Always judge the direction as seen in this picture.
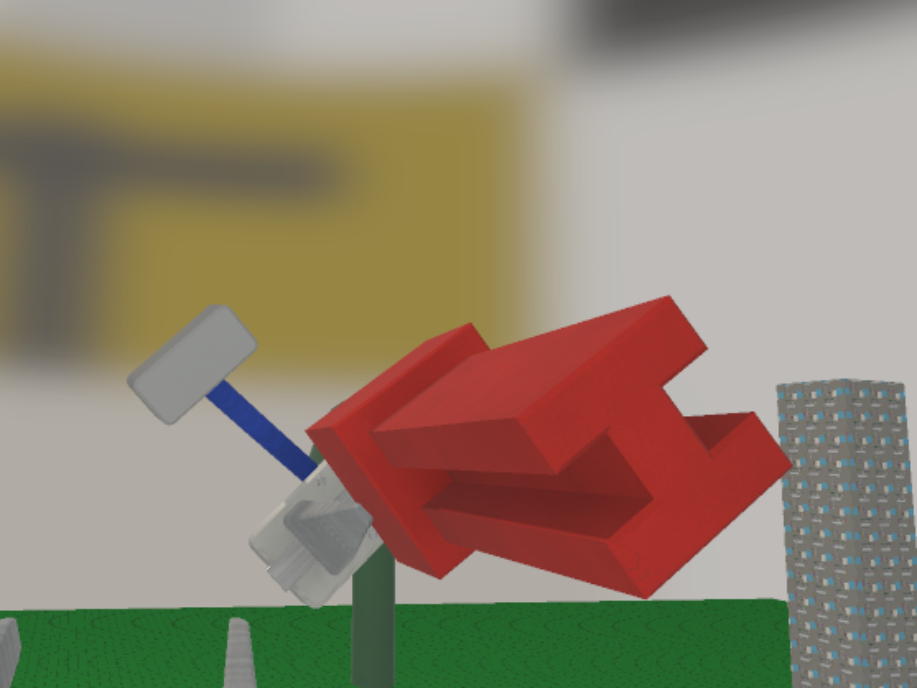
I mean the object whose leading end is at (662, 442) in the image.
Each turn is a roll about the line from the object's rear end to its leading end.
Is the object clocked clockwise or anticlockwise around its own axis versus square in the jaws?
Clockwise

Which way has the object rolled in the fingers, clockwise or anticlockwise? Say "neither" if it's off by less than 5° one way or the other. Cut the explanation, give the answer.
Clockwise
